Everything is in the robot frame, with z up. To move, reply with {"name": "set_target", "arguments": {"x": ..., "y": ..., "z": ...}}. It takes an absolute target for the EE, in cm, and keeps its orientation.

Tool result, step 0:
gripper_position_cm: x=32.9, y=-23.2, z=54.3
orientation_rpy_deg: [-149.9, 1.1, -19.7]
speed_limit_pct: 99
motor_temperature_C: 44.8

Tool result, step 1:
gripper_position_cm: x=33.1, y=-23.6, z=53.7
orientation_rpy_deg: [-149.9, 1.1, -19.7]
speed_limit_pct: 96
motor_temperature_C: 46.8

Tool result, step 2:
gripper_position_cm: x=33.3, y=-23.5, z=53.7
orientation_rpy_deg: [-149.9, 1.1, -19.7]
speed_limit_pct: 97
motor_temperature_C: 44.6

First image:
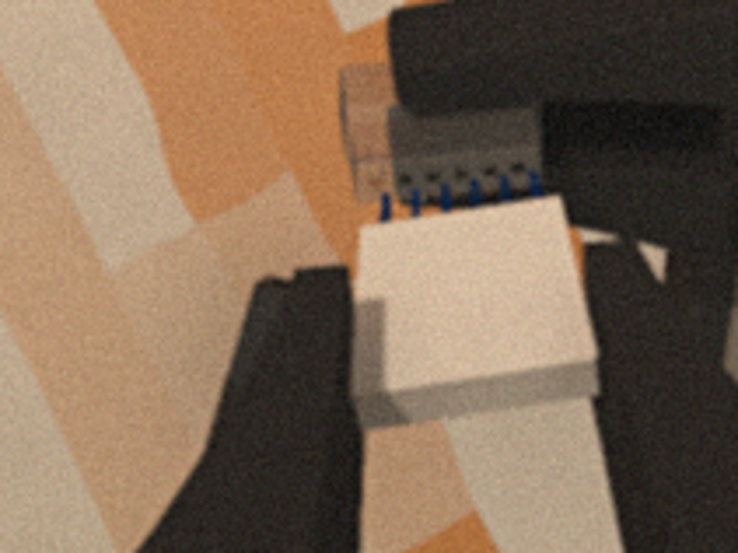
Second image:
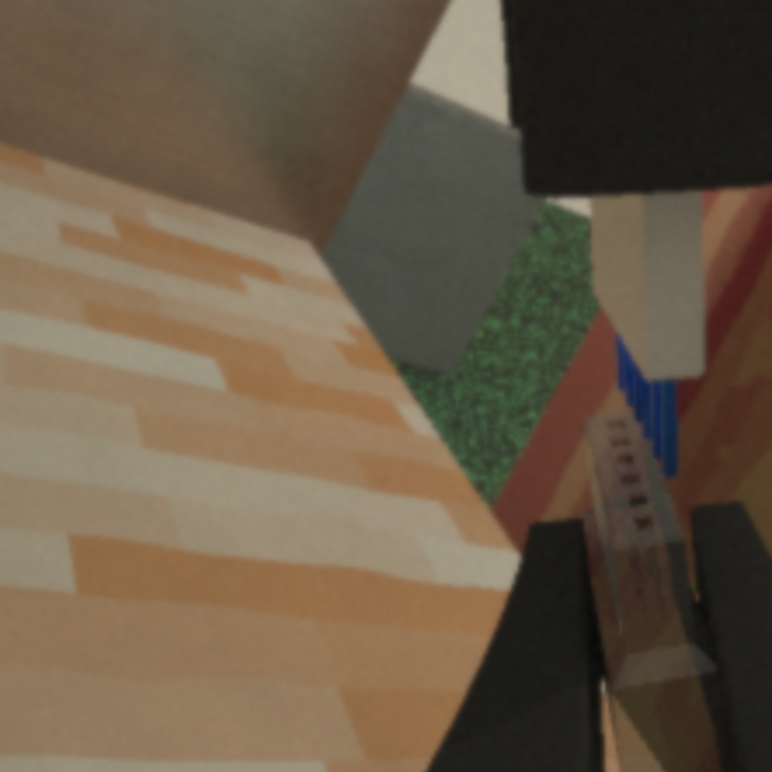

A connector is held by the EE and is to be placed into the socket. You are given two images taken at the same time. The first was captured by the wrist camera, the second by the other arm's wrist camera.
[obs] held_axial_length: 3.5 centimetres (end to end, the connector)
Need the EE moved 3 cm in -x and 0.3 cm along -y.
{"name": "set_target", "arguments": {"x": 30.3, "y": -23.8, "z": 53.7}}
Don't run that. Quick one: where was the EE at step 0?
x=32.9, y=-23.2, z=54.3
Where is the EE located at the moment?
x=33.3, y=-23.5, z=53.7
